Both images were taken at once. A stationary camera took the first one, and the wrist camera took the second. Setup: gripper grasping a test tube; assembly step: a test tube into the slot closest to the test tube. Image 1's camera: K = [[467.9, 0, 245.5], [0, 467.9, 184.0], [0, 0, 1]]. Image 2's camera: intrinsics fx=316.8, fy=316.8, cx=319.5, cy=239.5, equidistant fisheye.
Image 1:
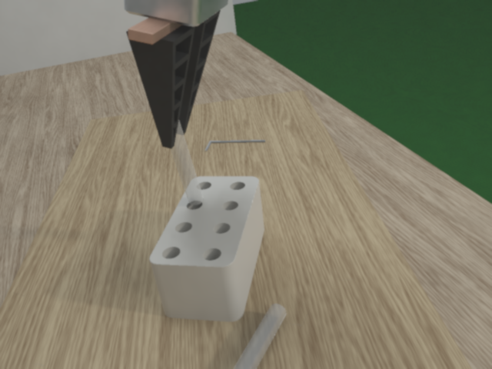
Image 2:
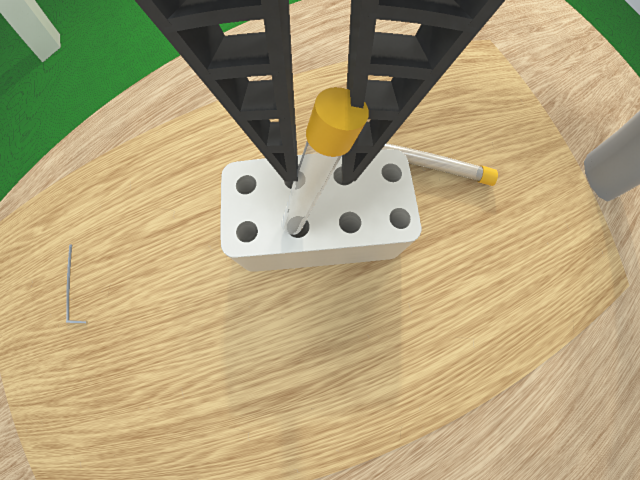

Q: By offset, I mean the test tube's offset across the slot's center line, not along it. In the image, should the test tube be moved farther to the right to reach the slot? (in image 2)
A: Yes
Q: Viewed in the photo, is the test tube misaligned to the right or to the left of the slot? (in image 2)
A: Left
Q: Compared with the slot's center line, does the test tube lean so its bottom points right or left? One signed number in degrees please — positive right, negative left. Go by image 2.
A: -11.6
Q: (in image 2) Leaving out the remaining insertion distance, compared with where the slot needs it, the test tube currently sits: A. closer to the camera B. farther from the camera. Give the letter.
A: B
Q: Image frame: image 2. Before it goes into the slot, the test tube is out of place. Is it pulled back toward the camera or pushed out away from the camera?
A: Pushed out
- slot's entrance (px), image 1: [194, 205]
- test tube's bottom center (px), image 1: [196, 200]
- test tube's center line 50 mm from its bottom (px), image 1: [180, 153]
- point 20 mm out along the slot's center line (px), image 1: [190, 184]
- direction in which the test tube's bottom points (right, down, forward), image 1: [0.16, 0.72, 0.67]
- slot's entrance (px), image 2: [298, 226]
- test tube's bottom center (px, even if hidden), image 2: [291, 224]
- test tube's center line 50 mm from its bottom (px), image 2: [306, 189]
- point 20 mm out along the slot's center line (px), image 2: [295, 215]
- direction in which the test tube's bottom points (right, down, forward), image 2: [-0.21, 0.25, 0.95]
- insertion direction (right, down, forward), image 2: [0.00, 0.25, 0.97]
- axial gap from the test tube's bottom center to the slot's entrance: 2.4 mm
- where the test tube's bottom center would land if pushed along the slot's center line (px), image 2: [292, 225]
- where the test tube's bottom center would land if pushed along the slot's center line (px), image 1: [196, 202]
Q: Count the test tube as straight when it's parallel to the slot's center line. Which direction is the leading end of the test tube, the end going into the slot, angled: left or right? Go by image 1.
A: right
